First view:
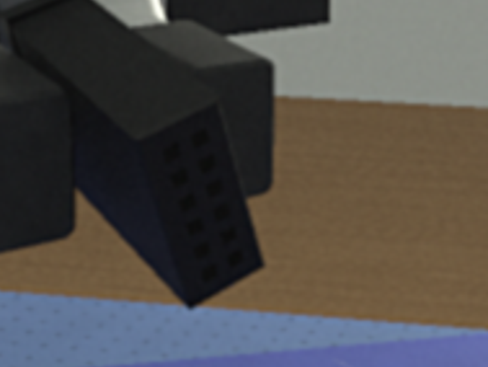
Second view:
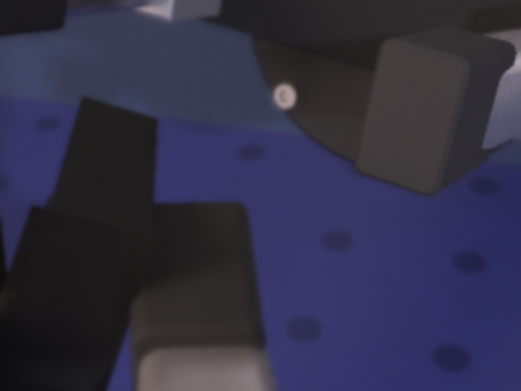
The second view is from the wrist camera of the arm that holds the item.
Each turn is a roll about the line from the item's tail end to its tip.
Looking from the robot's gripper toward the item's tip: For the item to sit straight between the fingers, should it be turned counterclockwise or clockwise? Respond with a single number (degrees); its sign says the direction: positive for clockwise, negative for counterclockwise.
-18

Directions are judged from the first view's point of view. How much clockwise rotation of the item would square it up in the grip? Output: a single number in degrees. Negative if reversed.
18

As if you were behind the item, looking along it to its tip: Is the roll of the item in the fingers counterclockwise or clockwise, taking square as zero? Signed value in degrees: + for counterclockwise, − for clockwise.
-18
